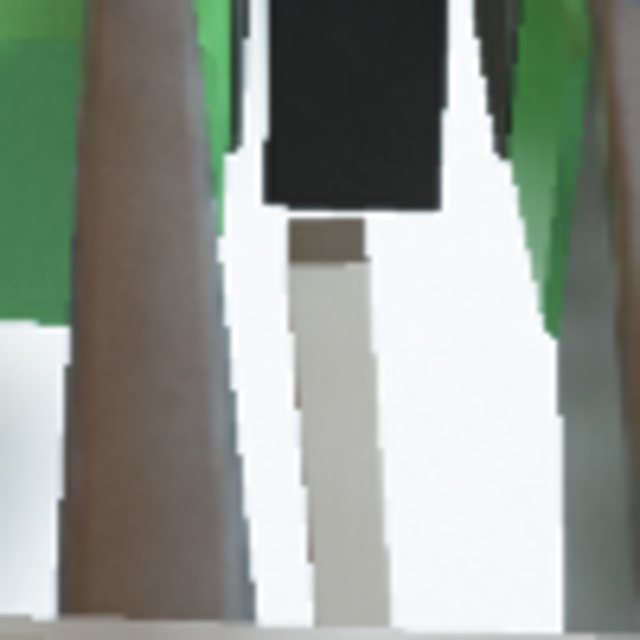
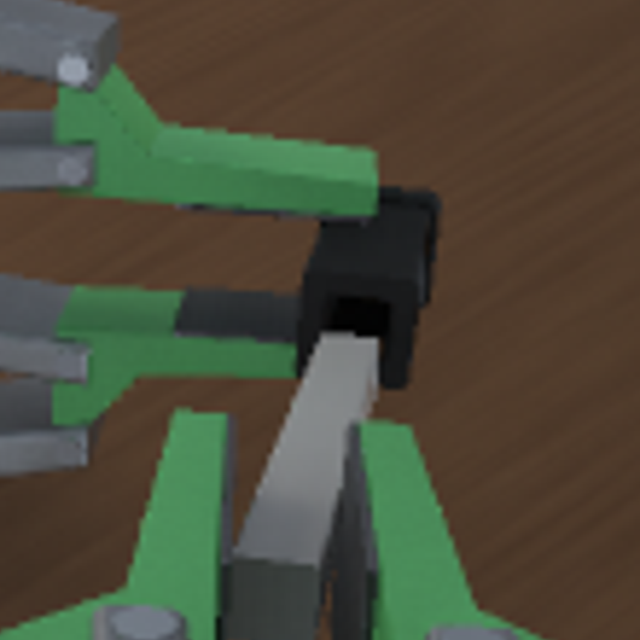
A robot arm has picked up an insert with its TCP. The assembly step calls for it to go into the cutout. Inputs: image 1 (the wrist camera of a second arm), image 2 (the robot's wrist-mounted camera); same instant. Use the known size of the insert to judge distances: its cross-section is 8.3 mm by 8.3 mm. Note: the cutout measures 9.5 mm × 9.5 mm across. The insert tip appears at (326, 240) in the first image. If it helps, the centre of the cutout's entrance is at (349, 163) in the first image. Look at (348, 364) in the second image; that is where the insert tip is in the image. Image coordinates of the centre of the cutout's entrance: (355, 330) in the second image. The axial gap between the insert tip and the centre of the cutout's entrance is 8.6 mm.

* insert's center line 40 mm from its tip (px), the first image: (350, 569)
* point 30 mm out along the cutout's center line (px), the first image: (339, 421)
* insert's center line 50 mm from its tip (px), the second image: (309, 485)
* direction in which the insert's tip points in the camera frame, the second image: [0.17, -0.30, 0.94]
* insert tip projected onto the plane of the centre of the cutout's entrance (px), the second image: (353, 343)
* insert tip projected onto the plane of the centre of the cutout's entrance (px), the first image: (328, 163)
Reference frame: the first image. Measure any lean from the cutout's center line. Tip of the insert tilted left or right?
Left
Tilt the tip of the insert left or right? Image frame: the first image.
Right
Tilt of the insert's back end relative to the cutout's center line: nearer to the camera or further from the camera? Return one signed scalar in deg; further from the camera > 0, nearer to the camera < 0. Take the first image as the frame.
0
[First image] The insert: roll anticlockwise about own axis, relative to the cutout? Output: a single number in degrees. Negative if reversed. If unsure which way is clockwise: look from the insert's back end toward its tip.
0
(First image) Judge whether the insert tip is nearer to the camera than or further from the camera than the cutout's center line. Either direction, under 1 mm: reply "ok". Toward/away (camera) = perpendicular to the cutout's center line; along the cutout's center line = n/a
ok
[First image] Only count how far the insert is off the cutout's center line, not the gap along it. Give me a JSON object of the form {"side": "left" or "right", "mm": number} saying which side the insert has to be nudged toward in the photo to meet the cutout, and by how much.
{"side": "right", "mm": 2}
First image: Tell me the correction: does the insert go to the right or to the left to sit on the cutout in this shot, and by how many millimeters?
To the right, 2 millimeters
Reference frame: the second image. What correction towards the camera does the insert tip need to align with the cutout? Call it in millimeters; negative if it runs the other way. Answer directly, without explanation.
2
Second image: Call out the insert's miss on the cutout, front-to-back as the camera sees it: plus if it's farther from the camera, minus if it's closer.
+2 mm
